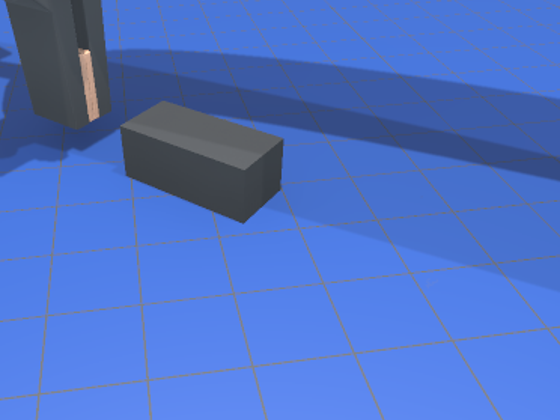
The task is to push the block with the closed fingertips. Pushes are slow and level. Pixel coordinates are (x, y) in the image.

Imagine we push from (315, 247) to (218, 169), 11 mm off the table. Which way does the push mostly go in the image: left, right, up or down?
left

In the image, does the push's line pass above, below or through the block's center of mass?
Through it

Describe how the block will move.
It slides along with almost no turn.
